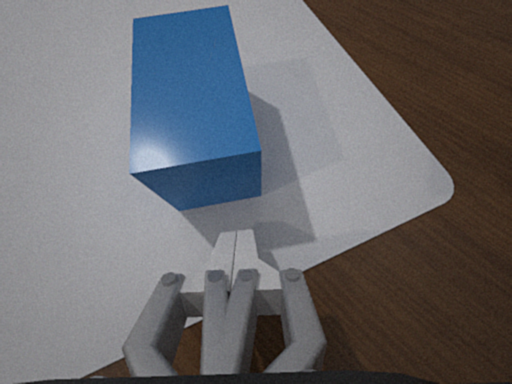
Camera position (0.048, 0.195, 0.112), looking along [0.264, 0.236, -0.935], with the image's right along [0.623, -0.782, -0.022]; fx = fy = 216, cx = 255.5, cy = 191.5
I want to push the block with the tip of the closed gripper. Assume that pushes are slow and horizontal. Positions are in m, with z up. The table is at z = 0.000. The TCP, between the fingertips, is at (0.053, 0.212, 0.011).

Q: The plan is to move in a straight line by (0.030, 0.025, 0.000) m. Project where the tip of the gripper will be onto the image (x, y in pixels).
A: (237, 166)

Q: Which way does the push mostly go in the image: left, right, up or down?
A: up

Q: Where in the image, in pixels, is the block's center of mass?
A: (202, 114)

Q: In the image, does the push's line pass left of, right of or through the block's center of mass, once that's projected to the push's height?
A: Right of it

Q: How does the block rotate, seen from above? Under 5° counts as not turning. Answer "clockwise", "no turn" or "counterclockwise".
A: counterclockwise
